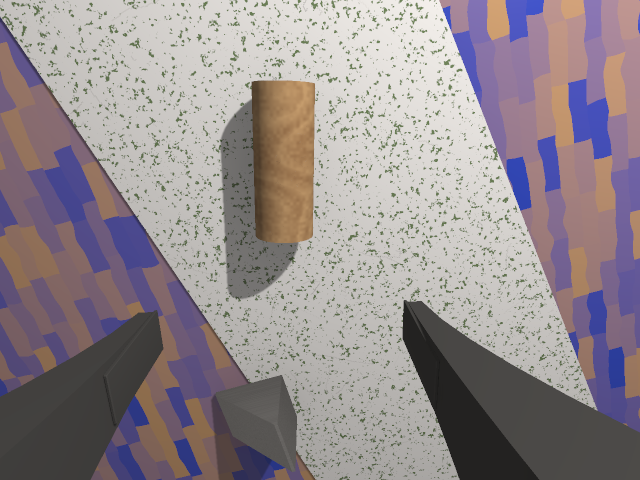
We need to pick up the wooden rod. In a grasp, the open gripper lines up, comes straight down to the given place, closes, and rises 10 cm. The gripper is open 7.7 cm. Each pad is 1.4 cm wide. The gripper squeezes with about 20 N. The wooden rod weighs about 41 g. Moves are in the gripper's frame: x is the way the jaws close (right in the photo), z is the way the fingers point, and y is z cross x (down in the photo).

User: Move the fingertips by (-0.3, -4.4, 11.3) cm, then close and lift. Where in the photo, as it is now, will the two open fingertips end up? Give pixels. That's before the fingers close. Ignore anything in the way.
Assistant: (213, 156) and (353, 152)

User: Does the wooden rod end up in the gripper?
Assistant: Yes.

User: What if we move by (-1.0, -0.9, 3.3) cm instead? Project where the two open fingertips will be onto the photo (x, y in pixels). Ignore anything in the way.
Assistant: (161, 266) and (359, 258)

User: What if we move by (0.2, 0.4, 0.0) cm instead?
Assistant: (167, 341) and (407, 330)

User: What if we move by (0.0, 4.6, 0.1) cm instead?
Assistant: (180, 446) and (398, 436)

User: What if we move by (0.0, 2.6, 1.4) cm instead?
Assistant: (183, 373) and (392, 364)

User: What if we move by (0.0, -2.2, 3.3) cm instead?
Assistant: (182, 235) and (385, 227)

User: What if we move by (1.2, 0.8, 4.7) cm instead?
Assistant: (228, 290) and (405, 283)

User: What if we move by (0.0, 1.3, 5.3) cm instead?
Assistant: (204, 297) and (375, 290)
